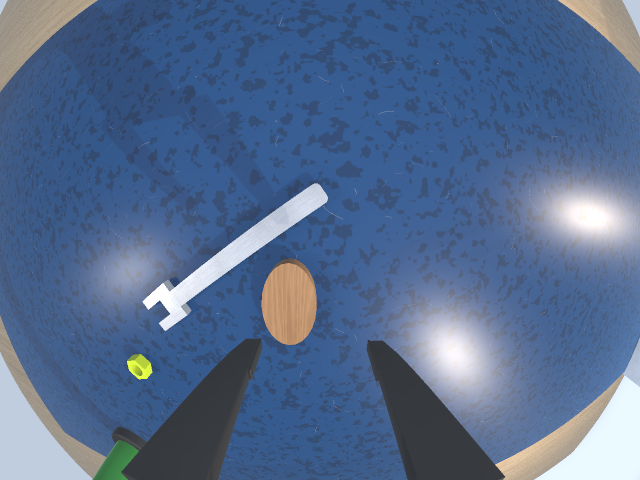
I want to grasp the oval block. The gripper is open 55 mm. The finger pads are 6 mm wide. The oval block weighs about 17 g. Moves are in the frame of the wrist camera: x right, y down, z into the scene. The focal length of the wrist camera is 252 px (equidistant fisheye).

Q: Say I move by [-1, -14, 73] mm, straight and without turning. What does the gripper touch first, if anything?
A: The oval block
